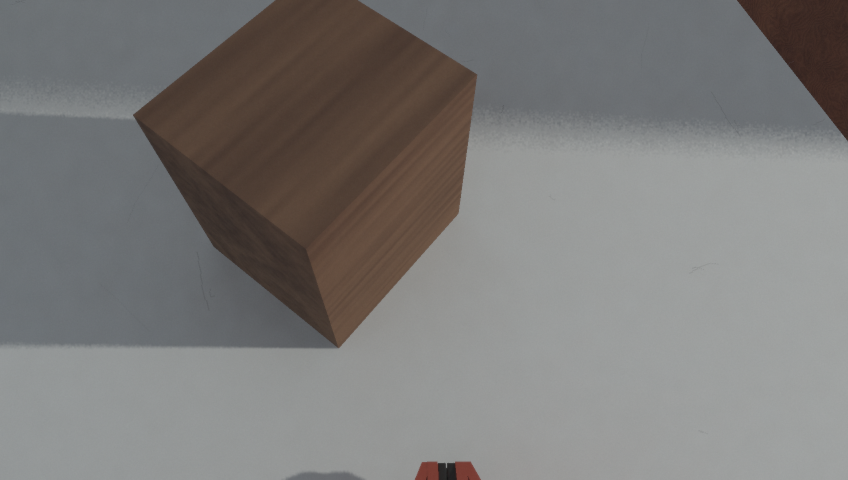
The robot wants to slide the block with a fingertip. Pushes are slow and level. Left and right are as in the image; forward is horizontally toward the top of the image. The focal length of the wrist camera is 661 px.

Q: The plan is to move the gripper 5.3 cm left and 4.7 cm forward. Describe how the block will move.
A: It slides along with almost no turn.
